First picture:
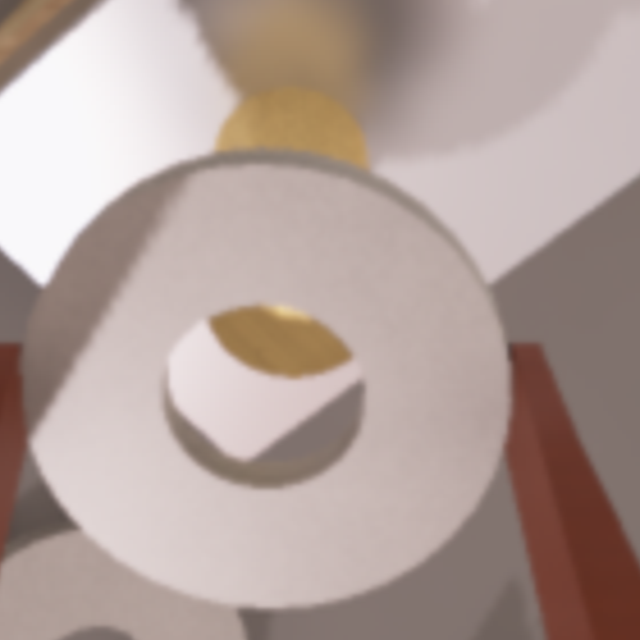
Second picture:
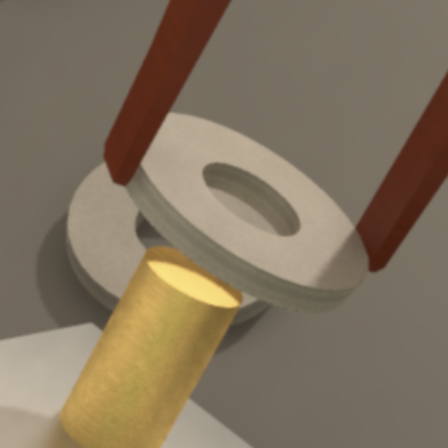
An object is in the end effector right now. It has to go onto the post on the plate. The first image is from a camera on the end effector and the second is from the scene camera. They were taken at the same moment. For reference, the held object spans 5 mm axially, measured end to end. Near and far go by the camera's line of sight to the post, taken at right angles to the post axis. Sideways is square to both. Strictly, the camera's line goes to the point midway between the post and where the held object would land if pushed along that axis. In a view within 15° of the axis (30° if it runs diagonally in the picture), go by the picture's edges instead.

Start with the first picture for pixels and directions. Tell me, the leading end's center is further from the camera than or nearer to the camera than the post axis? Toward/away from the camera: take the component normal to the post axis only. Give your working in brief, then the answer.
The first picture: leading end at [267, 374], post at [294, 301]
The second picture: leading end at [234, 222], post at [194, 276]
Let g be the gap along the axis, d the offset away from the first picture's camera, and s the offset to the right in the first picture
s ≈ -2.6 mm
In the first picture it looks 6.6 mm out along the axis: 0.49 g + 0.87 d + 0.01 s = 6.6
In the second picture it looks 10.6 mm out along the axis: 0.94 g + 0.32 d - 0.15 s = 10.6
Solving: g = 10.2 mm, d = 1.9 mm
Answer: further
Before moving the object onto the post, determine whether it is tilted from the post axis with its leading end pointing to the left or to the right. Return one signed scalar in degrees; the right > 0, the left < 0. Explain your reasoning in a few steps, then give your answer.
Leading end at [267, 374]
10 mm back along its center line: [259, 424]
If it were straight, that would be at [267, 436]
The difference has a component of 7.1 px to the left
At about 11.67 px/mm, that's 7.1 / 11.67 = 0.6 mm
Its rear end leans asin(0.6 / 10) = 3° that way, so its leading end points to the right
Answer: 3
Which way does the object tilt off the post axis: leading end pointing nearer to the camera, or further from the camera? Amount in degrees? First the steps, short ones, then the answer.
Leading end at [267, 374]
10 mm back along its center line: [259, 424]
If it were straight, that would be at [267, 436]
The difference has a component of 11.3 px nearer to the camera
At about 9.73 px/mm, that's 11.3 / 9.73 = 1.2 mm
Its rear end leans asin(1.2 / 10) = 7° that way, so its leading end points further from the camera
Answer: 7° further
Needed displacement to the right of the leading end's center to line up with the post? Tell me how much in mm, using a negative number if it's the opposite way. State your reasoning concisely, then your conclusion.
Leading end at [267, 374], post at [294, 301]
Gap along the axis ≈ 10.3 mm
Pushed straight on, it lands at [266, 318]
Its miss has a component of 27.4 px to the left
Scale that way ≈ 10.44 px/mm
Offset = 27.4 / 10.44 = 2.6 mm
Answer: 2.6
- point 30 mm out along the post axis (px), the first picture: [299, 484]
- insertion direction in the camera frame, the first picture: [0.00, -0.51, 0.86]
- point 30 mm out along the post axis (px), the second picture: [280, 118]
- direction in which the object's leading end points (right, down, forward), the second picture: [-0.44, 0.74, 0.51]
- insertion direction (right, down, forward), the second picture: [-0.37, 0.82, 0.43]
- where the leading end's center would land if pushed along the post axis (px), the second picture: [205, 275]
